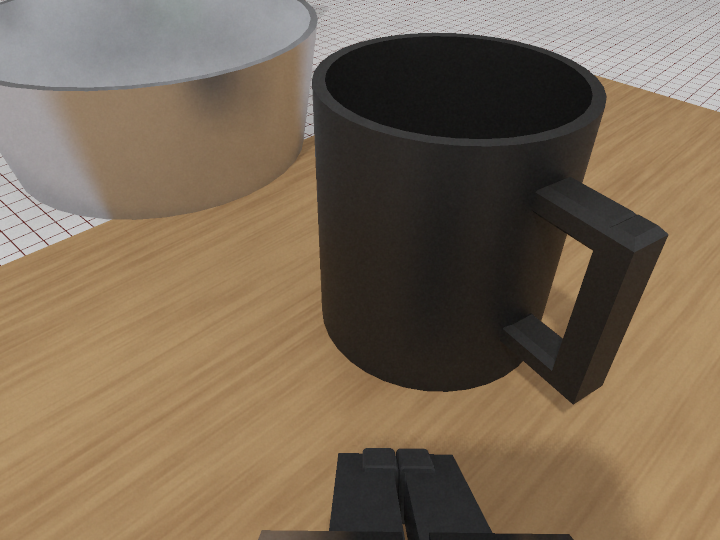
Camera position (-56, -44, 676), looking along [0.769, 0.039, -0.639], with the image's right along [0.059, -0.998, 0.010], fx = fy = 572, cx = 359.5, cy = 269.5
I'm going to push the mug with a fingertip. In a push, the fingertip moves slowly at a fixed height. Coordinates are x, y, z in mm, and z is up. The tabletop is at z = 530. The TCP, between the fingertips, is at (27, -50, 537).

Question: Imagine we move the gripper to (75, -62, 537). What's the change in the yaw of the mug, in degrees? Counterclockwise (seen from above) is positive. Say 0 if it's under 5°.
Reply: 0

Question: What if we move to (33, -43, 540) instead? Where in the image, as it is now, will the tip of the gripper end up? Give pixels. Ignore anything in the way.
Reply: (368, 445)

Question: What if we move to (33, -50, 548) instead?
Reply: (397, 428)
